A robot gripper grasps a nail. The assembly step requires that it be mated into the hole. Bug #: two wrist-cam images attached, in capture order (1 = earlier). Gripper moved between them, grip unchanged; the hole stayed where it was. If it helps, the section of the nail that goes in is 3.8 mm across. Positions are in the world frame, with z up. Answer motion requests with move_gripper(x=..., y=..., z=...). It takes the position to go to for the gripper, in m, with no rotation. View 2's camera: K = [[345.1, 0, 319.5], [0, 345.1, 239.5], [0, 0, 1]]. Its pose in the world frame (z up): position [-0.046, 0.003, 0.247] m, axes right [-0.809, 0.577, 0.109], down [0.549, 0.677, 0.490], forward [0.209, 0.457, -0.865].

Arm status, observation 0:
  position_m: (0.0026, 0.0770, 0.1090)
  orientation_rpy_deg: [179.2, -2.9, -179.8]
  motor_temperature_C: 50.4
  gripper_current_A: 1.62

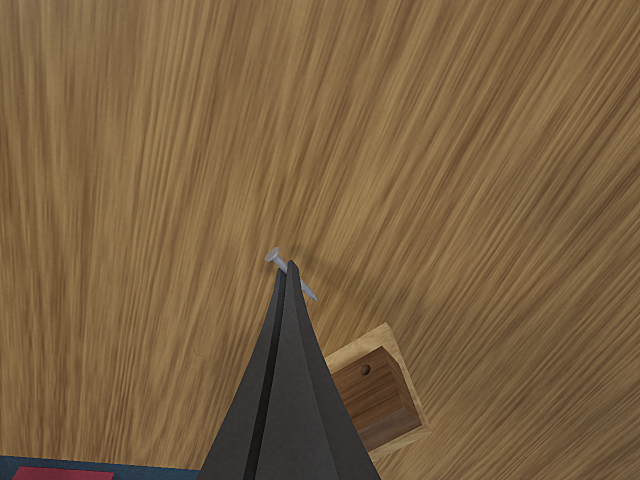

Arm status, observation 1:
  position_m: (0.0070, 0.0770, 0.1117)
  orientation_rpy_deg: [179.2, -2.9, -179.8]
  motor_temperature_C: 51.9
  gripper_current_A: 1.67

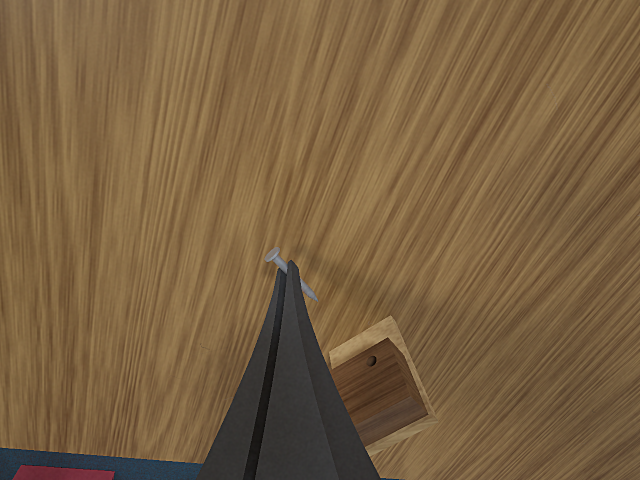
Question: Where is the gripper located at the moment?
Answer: (0.0070, 0.0770, 0.1117)
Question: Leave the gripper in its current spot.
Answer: move_gripper(x=0.0070, y=0.0770, z=0.1117)
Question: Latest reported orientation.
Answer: [179.2, -2.9, -179.8]
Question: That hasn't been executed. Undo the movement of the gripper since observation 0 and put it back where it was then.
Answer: move_gripper(x=0.0026, y=0.0770, z=0.1090)
